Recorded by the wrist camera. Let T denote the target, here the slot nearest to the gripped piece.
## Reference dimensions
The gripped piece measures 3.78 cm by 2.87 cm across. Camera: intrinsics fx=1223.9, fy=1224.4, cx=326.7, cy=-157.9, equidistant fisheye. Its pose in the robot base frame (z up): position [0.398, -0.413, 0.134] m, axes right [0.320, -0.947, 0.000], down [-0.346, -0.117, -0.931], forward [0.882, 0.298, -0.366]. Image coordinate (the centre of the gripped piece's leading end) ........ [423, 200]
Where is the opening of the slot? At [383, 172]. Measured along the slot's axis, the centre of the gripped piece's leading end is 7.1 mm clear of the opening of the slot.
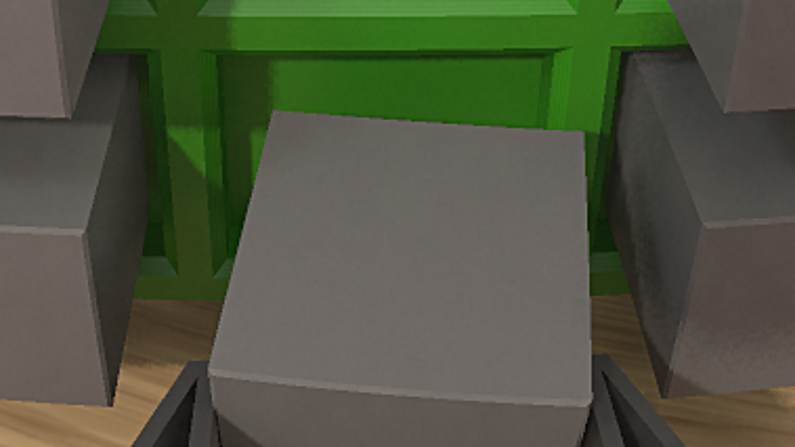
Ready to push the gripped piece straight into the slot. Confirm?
Not yet. Swing the gripped piece's back end 8° right and 7° toward the camera, pivoting on its leading end. Shift the gripped piece 4.8 mm left. Then slide it straight in.
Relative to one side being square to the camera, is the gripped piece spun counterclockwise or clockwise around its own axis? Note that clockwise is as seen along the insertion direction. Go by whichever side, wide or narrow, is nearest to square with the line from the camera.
counterclockwise
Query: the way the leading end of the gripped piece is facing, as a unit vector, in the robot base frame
[0.97, 0.19, 0.14]
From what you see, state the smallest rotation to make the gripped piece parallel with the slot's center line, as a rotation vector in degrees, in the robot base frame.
[-3, 8, 8]
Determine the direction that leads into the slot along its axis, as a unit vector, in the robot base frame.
[0.95, 0.32, 0.00]
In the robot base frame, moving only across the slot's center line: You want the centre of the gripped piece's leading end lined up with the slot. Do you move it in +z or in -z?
-z
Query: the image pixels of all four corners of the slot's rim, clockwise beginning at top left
[214, 63], [557, 61], [533, 264], [226, 267]
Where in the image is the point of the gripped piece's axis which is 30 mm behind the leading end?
[402, 390]
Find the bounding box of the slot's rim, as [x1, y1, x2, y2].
[214, 61, 557, 267]
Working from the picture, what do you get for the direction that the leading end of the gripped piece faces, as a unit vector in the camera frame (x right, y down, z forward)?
[0.13, -0.49, 0.86]
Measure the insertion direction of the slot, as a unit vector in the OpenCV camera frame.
[0.00, -0.37, 0.93]
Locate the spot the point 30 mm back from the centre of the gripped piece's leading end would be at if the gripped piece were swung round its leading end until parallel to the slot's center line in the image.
[440, 367]
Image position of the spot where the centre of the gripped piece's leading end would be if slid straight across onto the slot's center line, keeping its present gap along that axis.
[386, 205]
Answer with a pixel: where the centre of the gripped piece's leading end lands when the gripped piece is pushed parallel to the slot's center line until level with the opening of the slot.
[419, 168]
